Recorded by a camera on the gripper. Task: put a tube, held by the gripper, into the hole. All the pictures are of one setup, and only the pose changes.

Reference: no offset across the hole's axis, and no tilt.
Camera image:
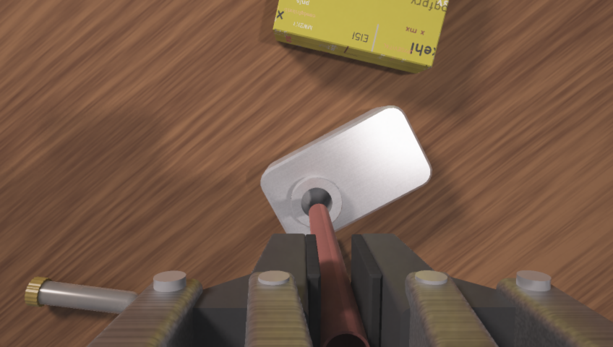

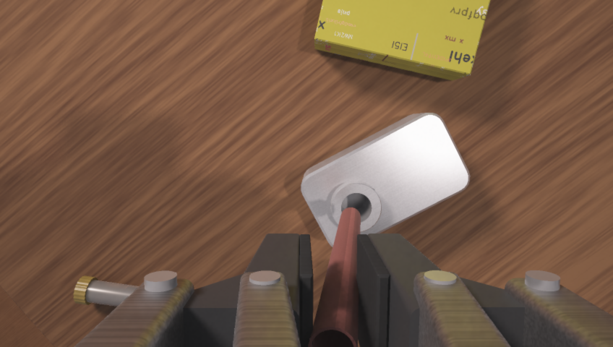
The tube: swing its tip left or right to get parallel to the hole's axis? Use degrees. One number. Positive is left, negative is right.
6
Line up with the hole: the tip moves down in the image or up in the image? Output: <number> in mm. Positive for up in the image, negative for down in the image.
-1.7
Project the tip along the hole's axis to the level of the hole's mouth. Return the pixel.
[346, 204]

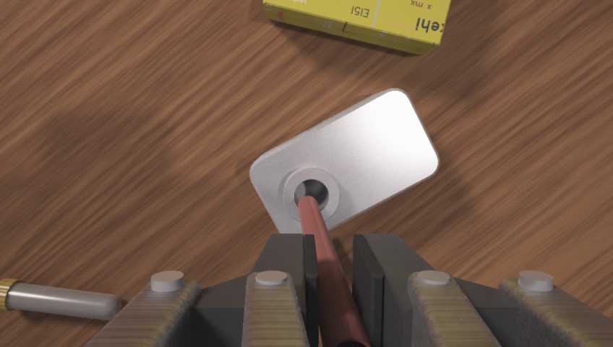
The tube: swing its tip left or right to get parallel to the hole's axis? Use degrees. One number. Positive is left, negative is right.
-3
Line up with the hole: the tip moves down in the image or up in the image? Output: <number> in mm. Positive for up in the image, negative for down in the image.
3.4
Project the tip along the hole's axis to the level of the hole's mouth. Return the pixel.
[307, 204]

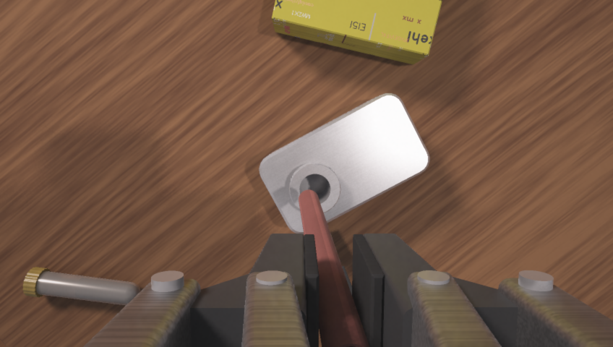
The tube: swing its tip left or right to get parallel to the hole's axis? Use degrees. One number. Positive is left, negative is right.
-3
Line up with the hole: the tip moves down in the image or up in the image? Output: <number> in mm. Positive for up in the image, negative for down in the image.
0.9
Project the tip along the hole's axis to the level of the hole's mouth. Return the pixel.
[307, 191]

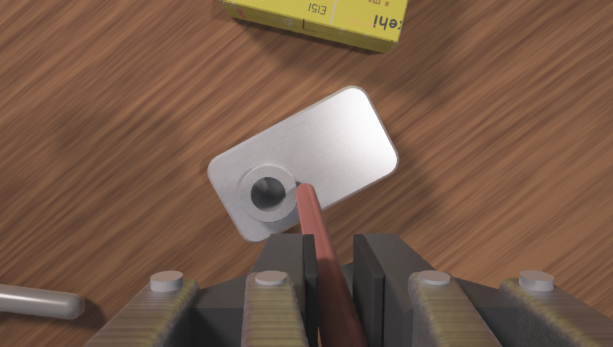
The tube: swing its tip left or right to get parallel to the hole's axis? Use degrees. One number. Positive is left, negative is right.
-3
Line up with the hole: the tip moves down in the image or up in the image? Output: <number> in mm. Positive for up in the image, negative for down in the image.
-1.1
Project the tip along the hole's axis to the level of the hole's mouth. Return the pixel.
[305, 191]

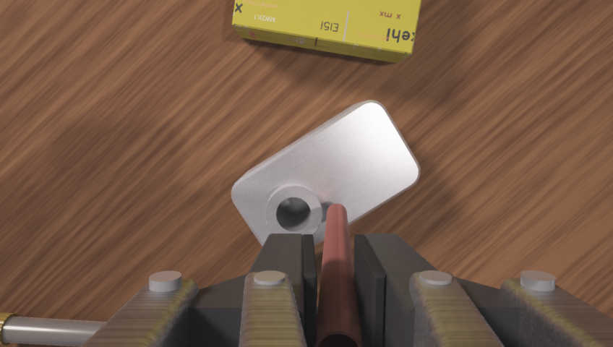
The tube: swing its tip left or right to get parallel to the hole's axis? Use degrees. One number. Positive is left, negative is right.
5
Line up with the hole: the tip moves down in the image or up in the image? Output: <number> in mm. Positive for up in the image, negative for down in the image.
-0.9
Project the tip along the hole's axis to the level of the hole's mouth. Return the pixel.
[336, 212]
